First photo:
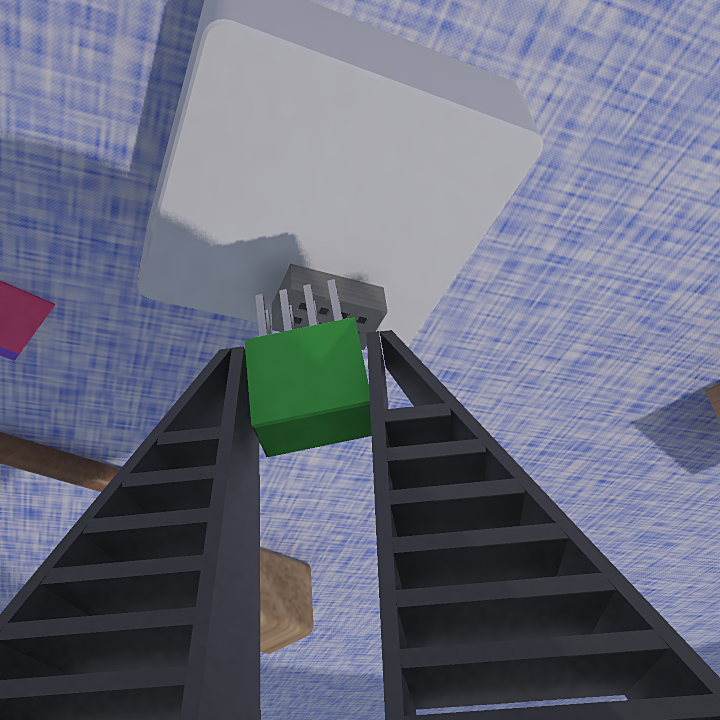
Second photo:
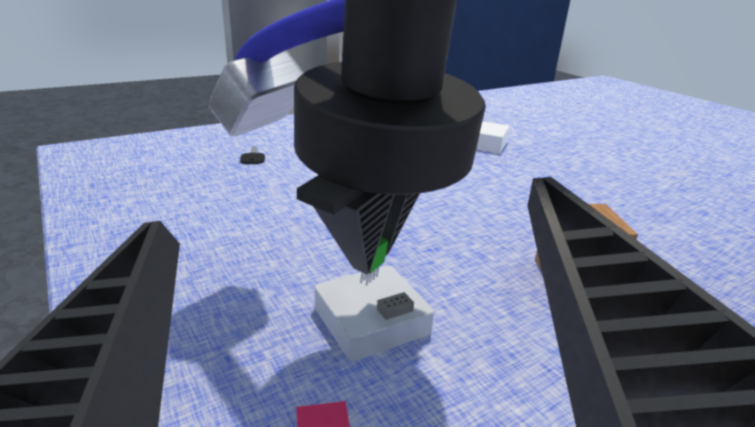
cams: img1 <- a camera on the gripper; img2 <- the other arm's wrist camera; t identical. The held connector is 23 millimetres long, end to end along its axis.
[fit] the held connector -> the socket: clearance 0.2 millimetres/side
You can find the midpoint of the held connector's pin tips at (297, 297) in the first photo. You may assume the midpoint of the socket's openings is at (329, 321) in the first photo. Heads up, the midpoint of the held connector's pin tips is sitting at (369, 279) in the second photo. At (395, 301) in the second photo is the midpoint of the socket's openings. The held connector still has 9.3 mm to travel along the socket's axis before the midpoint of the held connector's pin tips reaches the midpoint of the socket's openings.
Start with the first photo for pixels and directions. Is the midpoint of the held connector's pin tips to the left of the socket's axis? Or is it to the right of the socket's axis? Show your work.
Tip at (297, 297), socket at (329, 321)
Gap along the axis ≈ 9.3 mm
Pushed straight in, it lands at (296, 255)
Its miss has a component of 29.1 px to the left
Scale that way ≈ 6.18 px/mm
Offset = 29.1 / 6.18 = 4.7 mm
=> Left
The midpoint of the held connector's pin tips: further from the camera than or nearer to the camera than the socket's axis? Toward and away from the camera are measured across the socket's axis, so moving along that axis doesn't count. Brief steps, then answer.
The first photo: tip at (297, 297), socket at (329, 321)
The second photo: tip at (369, 279), socket at (395, 301)
Let g be the gap along the axis, d the offset away from the first photo's camera, and s the offset to the right in the first photo
s ≈ -4.7 mm
In the first photo it looks -3.8 mm out along the axis: 0.72 g + 0.69 d + 0.02 s = -3.8
In the second photo it looks 10.1 mm out along the axis: 0.79 g - 0.34 d + 0.51 s = 10.1
Solving: g = 9.3 mm, d = -15.1 mm
=> Nearer
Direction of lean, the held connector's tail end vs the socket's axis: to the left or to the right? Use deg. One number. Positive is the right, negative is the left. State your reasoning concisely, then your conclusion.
Tip at (297, 297)
20 mm back along its center line: (314, 410)
If it were straight, that would be at (302, 407)
The difference has a component of 11.3 px to the right
At about 7.84 px/mm, that's 11.3 / 7.84 = 1.4 mm
Its tail end leans asin(1.4 / 20) = 4° that way, so its tip points to the left
=> 4
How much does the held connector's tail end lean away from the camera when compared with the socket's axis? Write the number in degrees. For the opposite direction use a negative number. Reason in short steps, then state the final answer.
Tip at (297, 297)
20 mm back along its center line: (314, 410)
If it were straight, that would be at (302, 407)
The difference has a component of 4.6 px further from the camera
At about 4.7 px/mm, that's 4.6 / 4.7 = 1.0 mm
Its tail end leans asin(1.0 / 20) = 3° that way, so its tip points nearer to the camera
=> 3
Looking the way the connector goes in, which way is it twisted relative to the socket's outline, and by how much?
Counterclockwise, 31°
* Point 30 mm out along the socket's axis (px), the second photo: (399, 253)
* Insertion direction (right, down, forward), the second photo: [-0.04, 0.88, 0.46]
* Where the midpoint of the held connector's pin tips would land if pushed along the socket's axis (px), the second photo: (368, 293)
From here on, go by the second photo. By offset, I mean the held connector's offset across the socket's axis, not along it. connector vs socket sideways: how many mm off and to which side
14.9 mm, left
